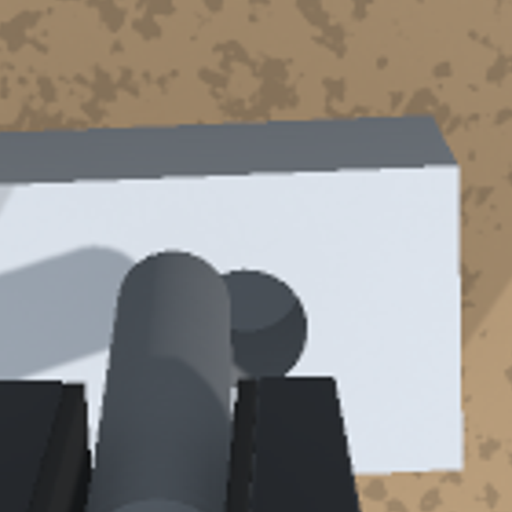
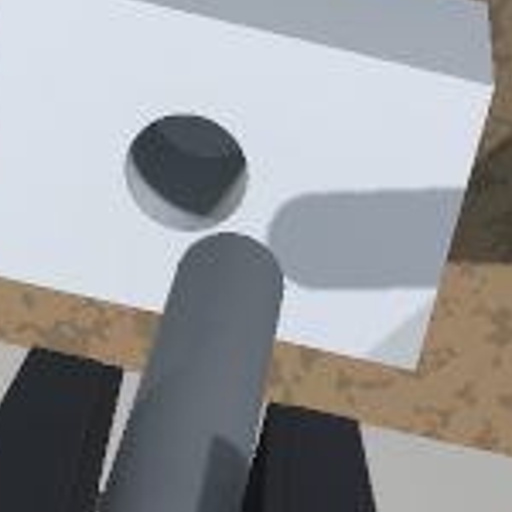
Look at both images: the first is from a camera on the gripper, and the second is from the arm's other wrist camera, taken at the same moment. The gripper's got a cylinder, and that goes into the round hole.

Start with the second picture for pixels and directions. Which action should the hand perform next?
Swing the cylinder's tail end 2° to the far side, pivoting on its tip. Shift the cylinder 6 mm left and 5 mm to the near side. Then slide it straight in.
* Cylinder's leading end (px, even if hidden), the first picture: [173, 302]
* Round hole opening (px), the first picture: [246, 329]
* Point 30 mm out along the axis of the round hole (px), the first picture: [246, 433]
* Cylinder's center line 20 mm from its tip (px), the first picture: [169, 377]
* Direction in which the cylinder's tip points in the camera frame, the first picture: [-0.07, -0.39, 0.92]
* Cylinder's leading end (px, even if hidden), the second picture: [230, 280]
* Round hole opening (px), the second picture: [186, 173]
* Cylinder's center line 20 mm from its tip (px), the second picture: [207, 371]
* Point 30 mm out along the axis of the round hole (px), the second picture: [145, 309]
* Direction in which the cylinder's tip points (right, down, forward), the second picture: [0.04, -0.47, 0.88]
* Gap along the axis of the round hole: 9 mm
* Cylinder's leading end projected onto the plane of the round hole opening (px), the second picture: [239, 241]
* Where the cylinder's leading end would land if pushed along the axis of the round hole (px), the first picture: [177, 276]
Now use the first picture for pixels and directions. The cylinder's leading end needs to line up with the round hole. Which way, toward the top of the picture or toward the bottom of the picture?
Down
